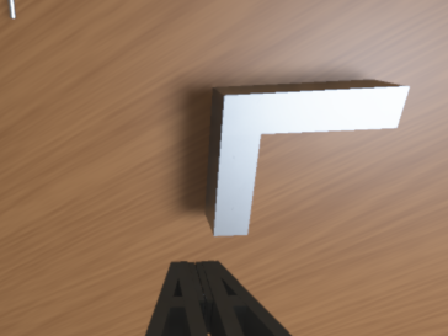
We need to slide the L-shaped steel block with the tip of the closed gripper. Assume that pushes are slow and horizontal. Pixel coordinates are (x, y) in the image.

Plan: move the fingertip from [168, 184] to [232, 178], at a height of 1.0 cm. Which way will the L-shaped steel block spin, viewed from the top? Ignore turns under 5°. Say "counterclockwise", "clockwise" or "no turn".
counterclockwise
